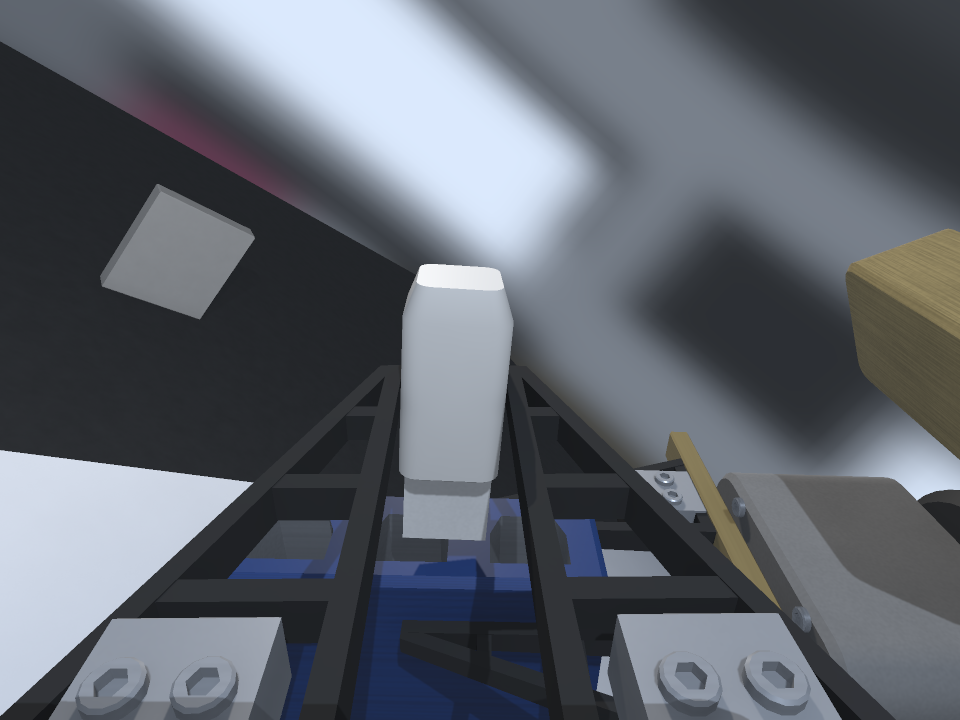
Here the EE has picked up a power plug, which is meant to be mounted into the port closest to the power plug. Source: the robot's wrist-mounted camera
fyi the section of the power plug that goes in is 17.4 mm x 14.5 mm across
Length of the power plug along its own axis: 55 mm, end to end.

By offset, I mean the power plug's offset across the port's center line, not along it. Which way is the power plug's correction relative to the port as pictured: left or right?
Left
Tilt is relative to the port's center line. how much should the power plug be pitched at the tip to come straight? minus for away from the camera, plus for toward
-3°
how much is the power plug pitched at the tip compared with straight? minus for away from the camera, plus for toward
+3°
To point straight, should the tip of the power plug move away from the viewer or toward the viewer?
away
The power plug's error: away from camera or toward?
Toward the camera.
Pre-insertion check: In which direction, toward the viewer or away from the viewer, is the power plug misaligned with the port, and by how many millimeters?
Toward the viewer, 3 mm
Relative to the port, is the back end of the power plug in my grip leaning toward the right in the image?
Yes
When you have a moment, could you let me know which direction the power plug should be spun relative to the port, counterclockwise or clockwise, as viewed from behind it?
Clockwise
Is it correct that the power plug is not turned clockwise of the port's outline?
Yes
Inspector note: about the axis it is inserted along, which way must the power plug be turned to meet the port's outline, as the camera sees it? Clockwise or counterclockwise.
clockwise
